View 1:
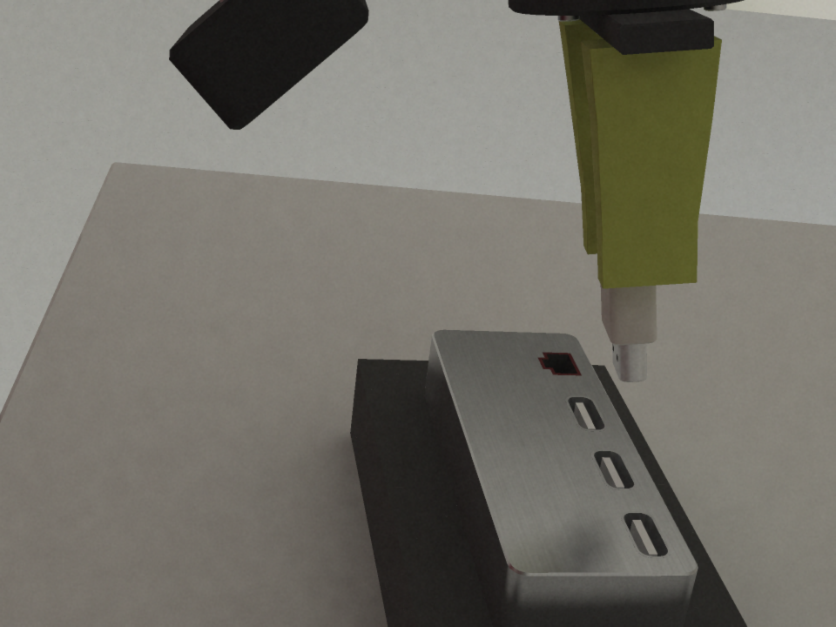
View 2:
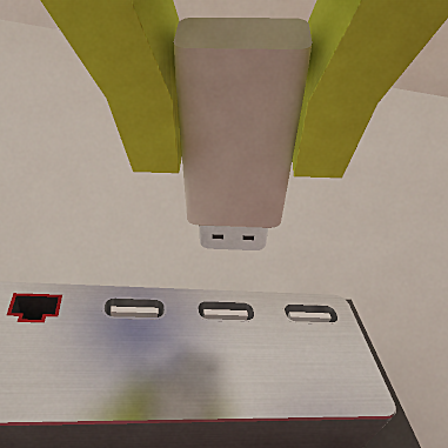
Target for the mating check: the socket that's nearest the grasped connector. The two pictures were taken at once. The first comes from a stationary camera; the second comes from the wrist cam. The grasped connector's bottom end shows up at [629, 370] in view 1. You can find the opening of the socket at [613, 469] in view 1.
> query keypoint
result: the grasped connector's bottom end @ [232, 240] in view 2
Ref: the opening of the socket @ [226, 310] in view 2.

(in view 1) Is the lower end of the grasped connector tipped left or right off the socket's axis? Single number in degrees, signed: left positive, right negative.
-12
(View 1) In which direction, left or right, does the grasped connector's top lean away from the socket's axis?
Left
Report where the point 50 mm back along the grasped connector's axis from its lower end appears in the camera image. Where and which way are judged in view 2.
[242, 35]
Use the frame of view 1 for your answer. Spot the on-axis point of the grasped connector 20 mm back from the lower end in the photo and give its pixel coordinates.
[627, 295]
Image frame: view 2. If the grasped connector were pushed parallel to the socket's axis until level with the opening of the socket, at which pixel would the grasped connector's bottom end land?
[215, 309]
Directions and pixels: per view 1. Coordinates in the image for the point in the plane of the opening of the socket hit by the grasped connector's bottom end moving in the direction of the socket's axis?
[610, 462]
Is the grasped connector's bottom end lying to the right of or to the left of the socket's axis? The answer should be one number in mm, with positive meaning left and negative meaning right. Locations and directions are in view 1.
1
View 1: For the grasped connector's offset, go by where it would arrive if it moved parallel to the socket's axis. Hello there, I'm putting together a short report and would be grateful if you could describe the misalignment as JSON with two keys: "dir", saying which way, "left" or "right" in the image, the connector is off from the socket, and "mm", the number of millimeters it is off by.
{"dir": "left", "mm": 1}
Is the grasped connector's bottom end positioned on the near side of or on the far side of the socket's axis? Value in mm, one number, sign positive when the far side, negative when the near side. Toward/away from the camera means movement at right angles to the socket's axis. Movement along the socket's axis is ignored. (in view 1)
3
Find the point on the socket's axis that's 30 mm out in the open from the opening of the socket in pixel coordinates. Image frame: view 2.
[247, 234]
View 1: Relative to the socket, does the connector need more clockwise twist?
No.
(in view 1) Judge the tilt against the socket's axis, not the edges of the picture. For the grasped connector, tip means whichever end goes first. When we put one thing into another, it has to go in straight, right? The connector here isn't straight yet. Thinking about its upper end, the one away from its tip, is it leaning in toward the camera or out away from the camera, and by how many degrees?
Out away from the camera, 7 degrees.
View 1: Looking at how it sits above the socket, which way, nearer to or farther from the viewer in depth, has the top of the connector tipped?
Away from the viewer
